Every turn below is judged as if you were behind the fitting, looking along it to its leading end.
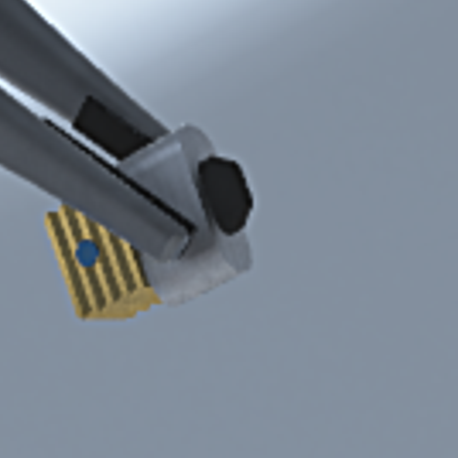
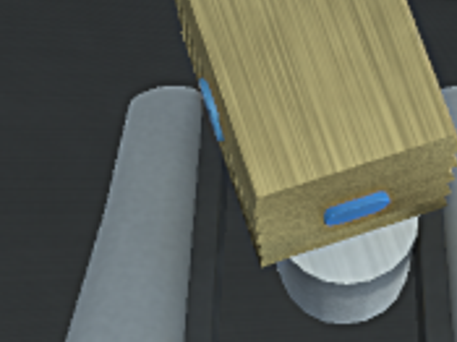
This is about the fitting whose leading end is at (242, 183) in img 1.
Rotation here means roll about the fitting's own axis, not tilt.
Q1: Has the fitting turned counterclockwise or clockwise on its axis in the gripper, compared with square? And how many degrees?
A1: Counterclockwise, 19°
